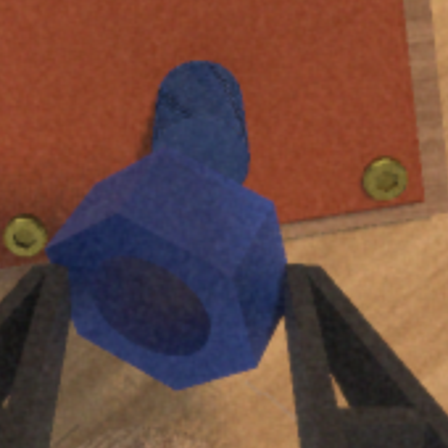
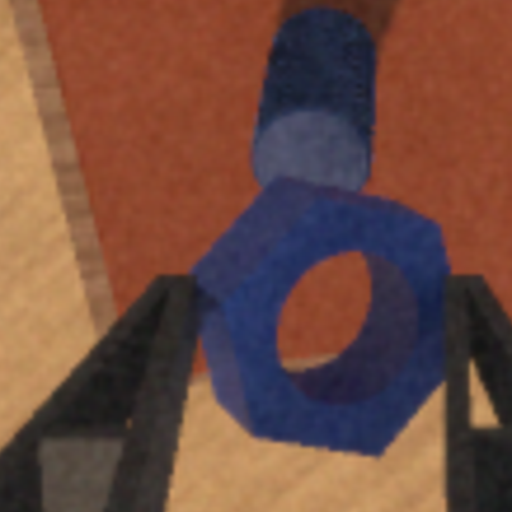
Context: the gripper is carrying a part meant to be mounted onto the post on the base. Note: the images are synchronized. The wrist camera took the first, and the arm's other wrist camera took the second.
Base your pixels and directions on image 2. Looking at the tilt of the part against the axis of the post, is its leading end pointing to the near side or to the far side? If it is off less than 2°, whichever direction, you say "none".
Far side
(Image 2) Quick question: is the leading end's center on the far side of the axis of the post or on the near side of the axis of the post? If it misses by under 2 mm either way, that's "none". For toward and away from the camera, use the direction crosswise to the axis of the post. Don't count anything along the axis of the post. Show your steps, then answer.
Image 2: leading end at x=304, y=297, post at x=310, y=161
Image 1: leading end at x=194, y=235, post at x=200, y=163
Let g be the gap along the axis, d the offset away from image 2's camera, and s the offset to the right in image 2
s ≈ 0.9 mm
In image 2 it looks 11.3 mm out along the axis: 0.5 g + 0.87 d = 11.3
In image 1 it looks 7.0 mm out along the axis: 0.38 g - 0.92 d - 0.12 s = 7.0
Solving: g = 21.0 mm, d = 0.9 mm
Answer: none
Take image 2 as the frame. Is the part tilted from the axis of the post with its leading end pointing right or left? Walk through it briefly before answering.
Leading end at x=304, y=297
10 mm back along its center line: x=348, y=327
If it were straight, that would be at x=297, y=368
The difference has a component of 46.7 px right
At about 12.44 px/mm, that's 46.7 / 12.44 = 3.8 mm
Its tail end leans asin(3.8 / 10) = 22° that way, so its leading end points left
Answer: Left
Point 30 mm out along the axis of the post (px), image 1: x=202, y=291
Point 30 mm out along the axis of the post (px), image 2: x=288, y=348
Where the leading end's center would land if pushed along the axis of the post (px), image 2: x=318, y=172
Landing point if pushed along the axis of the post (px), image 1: x=194, y=154
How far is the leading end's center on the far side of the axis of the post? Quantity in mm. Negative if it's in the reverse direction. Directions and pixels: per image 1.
-1.2
